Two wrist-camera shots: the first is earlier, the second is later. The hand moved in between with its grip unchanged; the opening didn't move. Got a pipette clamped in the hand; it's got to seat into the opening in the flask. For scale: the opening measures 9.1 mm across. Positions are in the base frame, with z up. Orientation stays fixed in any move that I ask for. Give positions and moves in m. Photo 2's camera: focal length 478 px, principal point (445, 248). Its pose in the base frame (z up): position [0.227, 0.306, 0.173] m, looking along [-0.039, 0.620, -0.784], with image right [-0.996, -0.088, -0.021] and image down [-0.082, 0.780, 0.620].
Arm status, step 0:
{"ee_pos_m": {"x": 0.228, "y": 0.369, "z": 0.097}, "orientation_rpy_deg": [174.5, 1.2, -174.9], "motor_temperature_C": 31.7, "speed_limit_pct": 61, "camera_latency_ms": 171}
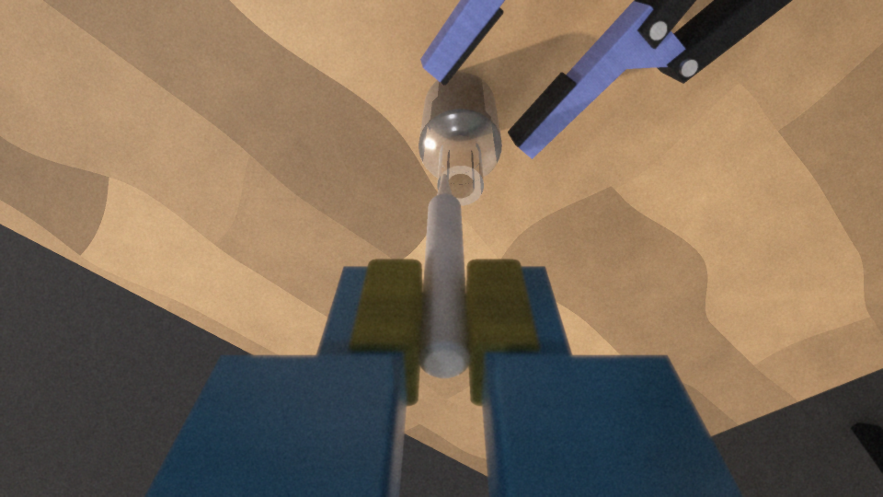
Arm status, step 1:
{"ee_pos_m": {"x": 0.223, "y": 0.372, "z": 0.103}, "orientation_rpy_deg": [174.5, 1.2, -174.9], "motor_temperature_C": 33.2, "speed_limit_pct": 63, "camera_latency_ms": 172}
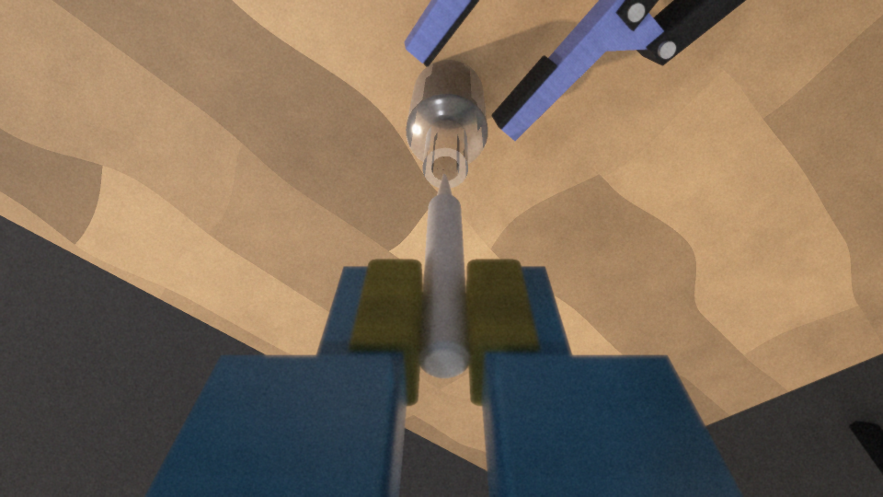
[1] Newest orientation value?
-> [174.5, 1.2, -174.9]

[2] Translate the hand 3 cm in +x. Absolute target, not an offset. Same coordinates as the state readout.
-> {"x": 0.253, "y": 0.372, "z": 0.103}

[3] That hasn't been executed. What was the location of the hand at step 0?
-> {"x": 0.228, "y": 0.369, "z": 0.097}

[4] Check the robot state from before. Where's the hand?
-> {"x": 0.223, "y": 0.372, "z": 0.103}
